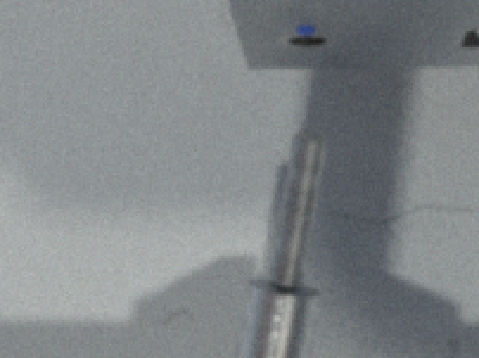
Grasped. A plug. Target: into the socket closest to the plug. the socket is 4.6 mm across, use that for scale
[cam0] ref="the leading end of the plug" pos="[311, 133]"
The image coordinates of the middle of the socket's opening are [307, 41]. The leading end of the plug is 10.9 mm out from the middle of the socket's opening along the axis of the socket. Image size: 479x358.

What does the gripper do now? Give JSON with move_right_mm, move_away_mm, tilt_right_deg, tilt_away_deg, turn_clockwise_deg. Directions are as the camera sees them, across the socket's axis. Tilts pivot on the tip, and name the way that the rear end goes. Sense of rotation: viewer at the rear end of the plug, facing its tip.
{"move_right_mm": -0.4, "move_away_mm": 0.7, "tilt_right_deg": 10, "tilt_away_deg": -14, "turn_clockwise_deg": 0}
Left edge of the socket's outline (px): [287, 41]
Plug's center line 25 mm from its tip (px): [274, 345]
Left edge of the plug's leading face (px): [299, 131]
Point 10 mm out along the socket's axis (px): [307, 127]
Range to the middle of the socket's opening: 14.2 cm
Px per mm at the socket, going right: 8.7
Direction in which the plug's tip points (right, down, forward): [0.17, -0.97, -0.17]
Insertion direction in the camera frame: [0.00, -1.00, 0.08]
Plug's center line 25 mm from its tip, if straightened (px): [311, 355]
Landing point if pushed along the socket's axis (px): [311, 39]
